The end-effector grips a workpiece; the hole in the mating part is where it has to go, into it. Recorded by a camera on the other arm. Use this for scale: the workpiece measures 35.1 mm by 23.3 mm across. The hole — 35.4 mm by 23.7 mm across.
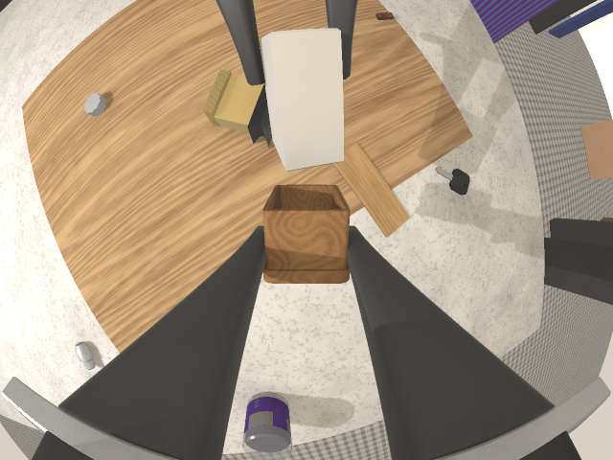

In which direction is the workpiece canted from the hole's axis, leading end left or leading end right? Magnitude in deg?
Right, 4°
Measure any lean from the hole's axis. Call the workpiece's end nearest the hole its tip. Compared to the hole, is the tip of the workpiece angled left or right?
Right.
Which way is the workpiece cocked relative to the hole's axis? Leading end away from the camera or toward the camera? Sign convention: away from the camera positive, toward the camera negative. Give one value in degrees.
19
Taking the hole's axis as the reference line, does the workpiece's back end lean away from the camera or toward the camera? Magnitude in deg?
Toward, 19°
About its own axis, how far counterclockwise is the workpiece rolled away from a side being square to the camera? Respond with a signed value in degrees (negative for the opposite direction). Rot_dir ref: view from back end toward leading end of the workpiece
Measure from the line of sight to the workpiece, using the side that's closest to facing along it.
13
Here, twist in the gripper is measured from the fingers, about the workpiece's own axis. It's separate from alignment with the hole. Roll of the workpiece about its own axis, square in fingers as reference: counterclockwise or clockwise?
Counterclockwise
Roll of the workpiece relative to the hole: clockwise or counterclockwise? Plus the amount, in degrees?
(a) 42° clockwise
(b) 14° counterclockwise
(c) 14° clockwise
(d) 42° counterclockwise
b
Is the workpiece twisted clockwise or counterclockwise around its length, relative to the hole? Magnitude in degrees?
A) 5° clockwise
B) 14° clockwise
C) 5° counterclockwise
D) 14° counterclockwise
D
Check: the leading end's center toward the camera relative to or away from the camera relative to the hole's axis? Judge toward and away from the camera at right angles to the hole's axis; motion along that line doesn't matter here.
Away
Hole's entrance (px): [306, 195]
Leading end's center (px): [304, 151]
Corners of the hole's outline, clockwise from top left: [280, 185], [332, 185], [342, 208], [270, 208]
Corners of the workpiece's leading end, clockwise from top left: [274, 142], [316, 135], [341, 162], [288, 171]
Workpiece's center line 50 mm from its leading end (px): [294, 36]
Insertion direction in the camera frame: [0.00, 0.93, 0.37]
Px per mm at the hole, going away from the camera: 0.6
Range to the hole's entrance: 10.2 cm
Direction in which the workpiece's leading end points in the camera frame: [0.07, 0.75, 0.65]
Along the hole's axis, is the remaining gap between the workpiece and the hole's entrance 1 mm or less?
No
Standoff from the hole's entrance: 16.1 mm
